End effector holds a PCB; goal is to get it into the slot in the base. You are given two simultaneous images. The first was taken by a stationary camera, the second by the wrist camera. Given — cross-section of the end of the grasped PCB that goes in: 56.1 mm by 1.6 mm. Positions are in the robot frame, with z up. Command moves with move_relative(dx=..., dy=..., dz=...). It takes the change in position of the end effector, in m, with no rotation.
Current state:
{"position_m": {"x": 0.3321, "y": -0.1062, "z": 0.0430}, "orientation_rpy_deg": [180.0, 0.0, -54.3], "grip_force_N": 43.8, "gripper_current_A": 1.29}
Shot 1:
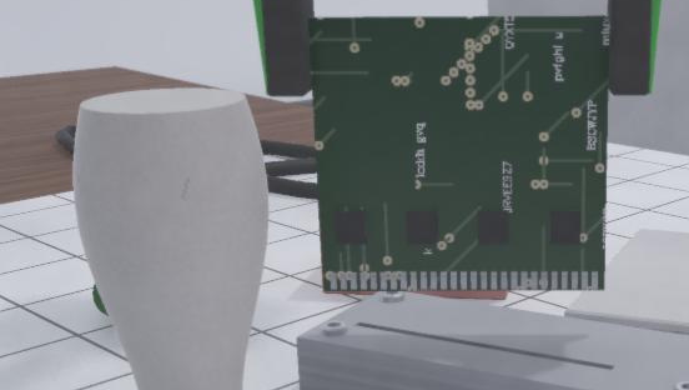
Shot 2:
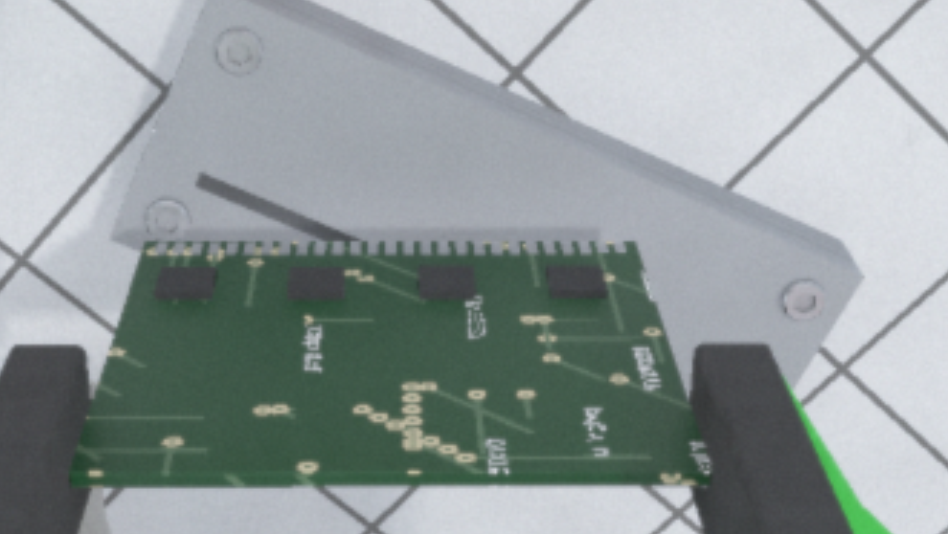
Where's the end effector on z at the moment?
0.0430
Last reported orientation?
[180.0, 0.0, -54.3]
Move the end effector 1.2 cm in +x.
move_relative(dx=0.0120, dy=0.0000, dz=0.0000)
